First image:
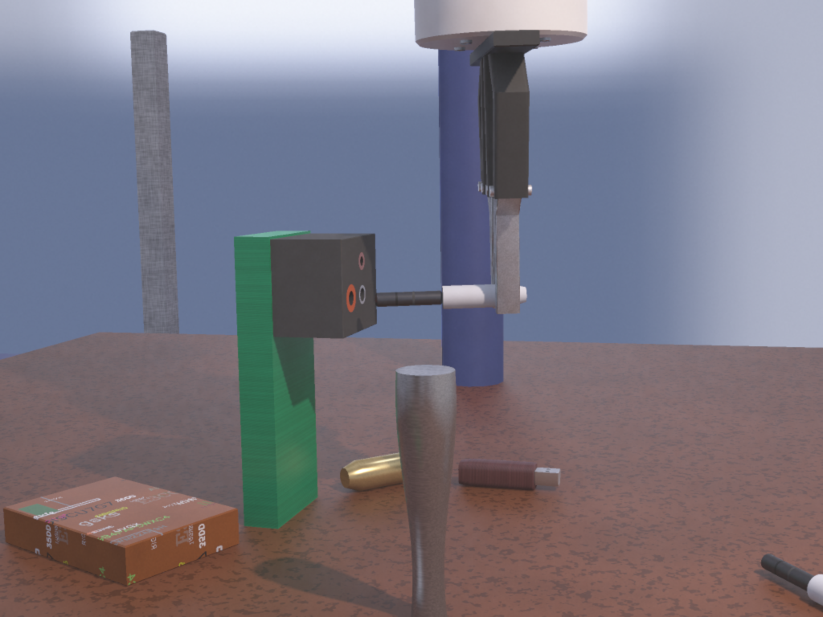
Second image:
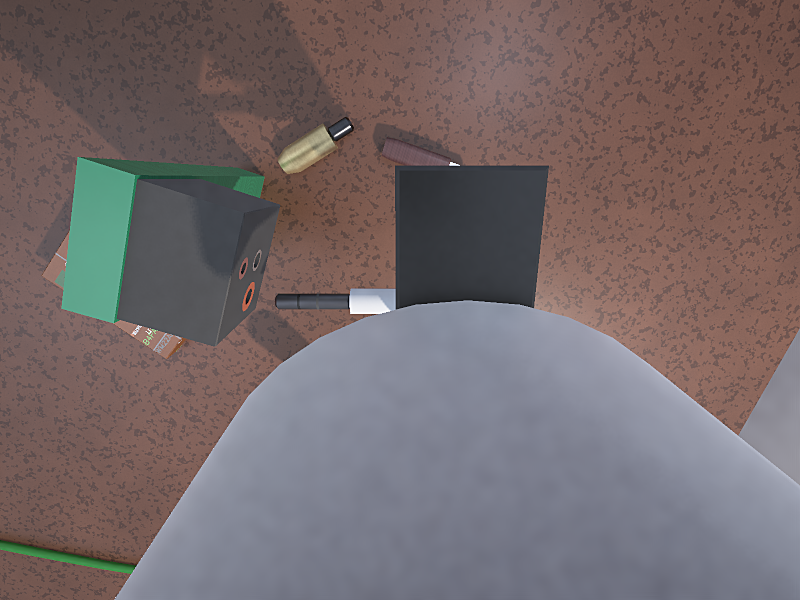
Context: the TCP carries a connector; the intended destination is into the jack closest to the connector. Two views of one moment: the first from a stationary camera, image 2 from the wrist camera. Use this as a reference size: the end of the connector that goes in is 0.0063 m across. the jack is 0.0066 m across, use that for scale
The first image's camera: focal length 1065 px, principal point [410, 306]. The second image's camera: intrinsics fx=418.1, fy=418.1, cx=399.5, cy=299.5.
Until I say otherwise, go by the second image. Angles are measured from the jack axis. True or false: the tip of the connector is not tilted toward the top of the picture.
True

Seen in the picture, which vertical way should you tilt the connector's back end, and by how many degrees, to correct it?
Down, 16°

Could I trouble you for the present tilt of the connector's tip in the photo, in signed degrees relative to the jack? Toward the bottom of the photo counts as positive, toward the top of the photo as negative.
+16°

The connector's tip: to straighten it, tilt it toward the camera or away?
Toward, by 7°.

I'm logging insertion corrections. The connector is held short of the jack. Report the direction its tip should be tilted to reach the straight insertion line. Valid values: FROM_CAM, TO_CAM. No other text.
TO_CAM

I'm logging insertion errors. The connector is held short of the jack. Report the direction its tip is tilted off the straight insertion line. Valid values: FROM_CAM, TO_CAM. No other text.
FROM_CAM

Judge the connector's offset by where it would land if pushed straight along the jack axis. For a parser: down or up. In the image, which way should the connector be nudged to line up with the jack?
down

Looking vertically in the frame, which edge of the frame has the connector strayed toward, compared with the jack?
The top edge
